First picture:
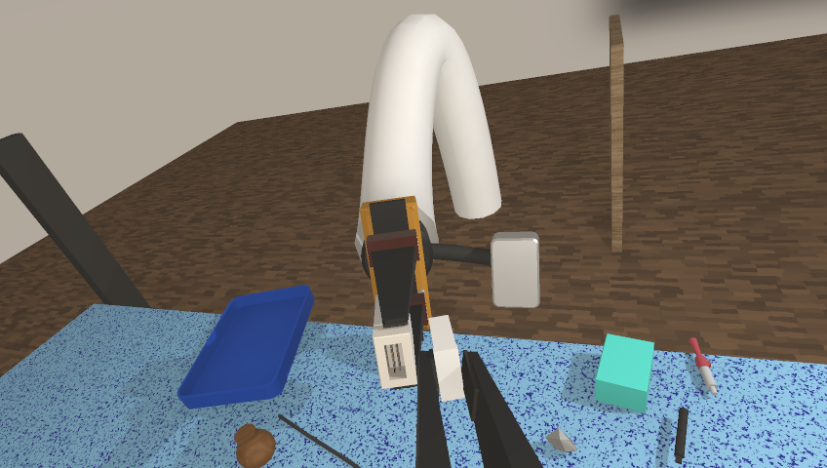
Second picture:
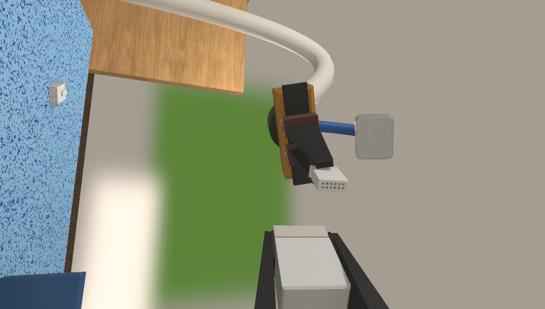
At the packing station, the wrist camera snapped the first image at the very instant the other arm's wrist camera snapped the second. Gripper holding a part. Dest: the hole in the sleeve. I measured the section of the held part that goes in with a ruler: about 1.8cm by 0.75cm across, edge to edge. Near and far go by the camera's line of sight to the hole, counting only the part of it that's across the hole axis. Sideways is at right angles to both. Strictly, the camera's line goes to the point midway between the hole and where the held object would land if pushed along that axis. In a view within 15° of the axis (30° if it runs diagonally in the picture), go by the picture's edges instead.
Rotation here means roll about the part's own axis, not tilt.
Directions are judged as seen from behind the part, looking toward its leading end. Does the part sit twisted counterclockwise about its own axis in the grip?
yes
